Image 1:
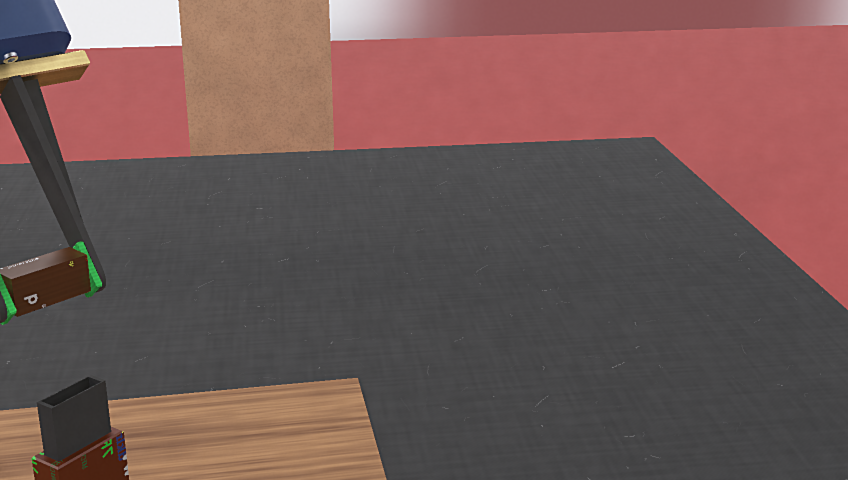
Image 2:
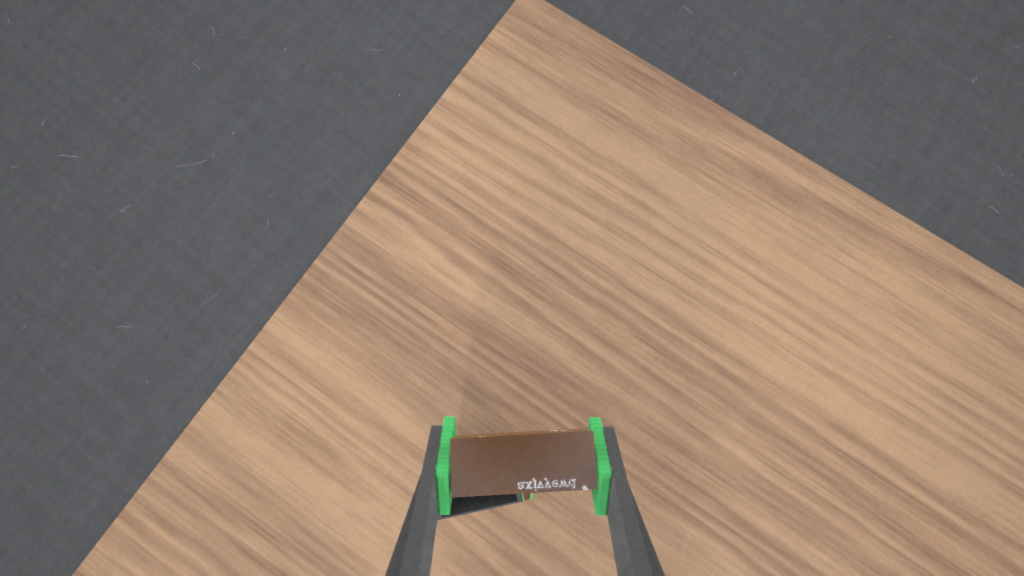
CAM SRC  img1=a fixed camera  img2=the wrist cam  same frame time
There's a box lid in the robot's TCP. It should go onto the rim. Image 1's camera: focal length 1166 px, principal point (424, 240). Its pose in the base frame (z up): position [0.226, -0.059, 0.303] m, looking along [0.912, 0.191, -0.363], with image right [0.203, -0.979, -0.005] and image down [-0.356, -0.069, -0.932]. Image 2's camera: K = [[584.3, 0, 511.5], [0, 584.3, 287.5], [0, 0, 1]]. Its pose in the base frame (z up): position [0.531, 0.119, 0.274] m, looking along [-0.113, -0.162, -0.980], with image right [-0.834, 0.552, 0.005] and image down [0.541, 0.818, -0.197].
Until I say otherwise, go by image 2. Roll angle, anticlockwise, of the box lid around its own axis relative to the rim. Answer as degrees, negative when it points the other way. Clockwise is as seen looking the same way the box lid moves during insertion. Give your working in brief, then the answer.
Across its leading end, its midline runs from (456, 461) to (586, 453)
Matched to the rim, that would run from (457, 471) to (585, 443)
So it's rolled about 9° clockwise
So: -9

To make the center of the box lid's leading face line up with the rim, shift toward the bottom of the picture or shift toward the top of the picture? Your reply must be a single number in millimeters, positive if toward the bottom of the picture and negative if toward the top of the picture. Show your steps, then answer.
Leading end at (521, 457), rim at (477, 496)
Gap along the axis ≈ 42.7 mm
Pushed straight on, it lands at (518, 444)
Its miss has a component of 52.6 px toward the top of the picture
Scale that way ≈ 3.81 px/mm
Offset = 52.6 / 3.81 = 13.8 mm
So: 13.8

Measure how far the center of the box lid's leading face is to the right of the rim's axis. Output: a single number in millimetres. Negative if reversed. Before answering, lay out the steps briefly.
Leading end at (521, 457), rim at (477, 496)
Gap along the axis ≈ 42.7 mm
Pushed straight on, it lands at (518, 444)
Its miss has a component of 41.0 px to the right
Scale that way ≈ 3.66 px/mm
Offset = 41.0 / 3.66 = 11.2 mm
So: 11.2

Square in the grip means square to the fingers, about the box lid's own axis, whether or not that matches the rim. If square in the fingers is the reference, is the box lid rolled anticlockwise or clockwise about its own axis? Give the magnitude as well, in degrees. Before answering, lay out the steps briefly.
Across its leading end, its midline runs from (456, 461) to (586, 453)
Square in the fingers, that would run from (456, 457) to (586, 457)
So it's rolled about 3° anticlockwise
So: anticlockwise, 3 degrees
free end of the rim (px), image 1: (71, 391)
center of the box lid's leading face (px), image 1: (46, 299)
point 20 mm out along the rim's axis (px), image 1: (64, 339)
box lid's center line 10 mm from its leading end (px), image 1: (42, 270)
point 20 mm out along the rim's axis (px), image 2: (472, 509)
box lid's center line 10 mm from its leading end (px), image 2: (523, 462)
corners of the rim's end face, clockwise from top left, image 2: (431, 491), (517, 473), (523, 501), (436, 520)
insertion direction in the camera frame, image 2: [-0.01, 0.20, 0.98]
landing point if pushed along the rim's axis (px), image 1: (61, 416)
